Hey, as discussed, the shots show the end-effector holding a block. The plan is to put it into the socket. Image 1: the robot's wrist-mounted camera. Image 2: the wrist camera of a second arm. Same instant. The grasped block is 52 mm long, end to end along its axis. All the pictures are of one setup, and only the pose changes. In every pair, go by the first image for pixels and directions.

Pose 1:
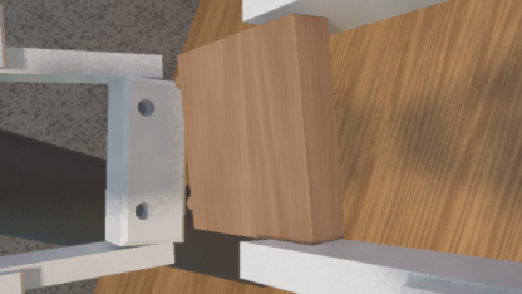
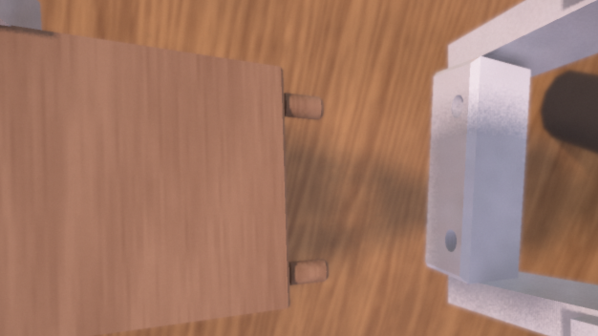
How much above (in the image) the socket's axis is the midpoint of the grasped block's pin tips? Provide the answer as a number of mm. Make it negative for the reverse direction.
4.3
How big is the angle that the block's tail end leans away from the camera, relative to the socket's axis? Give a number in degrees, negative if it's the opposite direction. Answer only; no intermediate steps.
2
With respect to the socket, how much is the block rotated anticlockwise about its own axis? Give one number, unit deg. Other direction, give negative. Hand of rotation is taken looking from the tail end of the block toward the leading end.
7
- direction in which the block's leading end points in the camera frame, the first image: [-0.64, 0.01, 0.77]
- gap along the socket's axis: 28.4 mm

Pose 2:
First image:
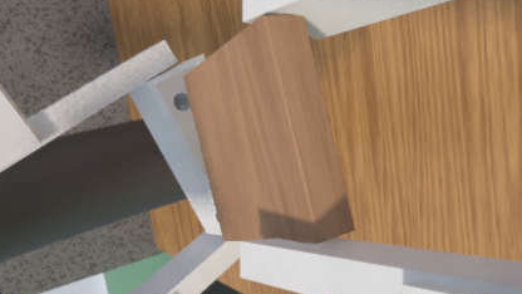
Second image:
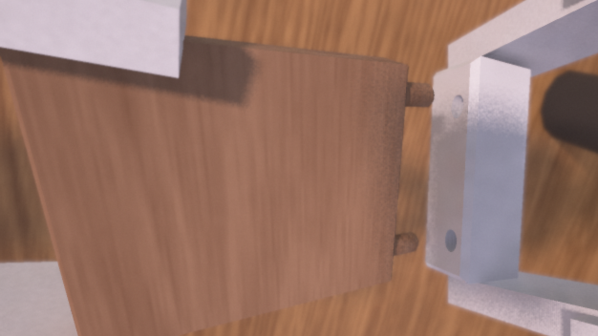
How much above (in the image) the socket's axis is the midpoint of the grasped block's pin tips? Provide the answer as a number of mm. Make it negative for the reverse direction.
-2.4
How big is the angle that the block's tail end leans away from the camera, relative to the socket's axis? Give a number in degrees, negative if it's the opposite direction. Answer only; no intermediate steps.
-6
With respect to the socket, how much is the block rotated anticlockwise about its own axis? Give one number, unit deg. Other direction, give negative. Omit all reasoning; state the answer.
-18
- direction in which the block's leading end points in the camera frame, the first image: [-0.52, 0.10, 0.85]
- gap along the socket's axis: 11.5 mm
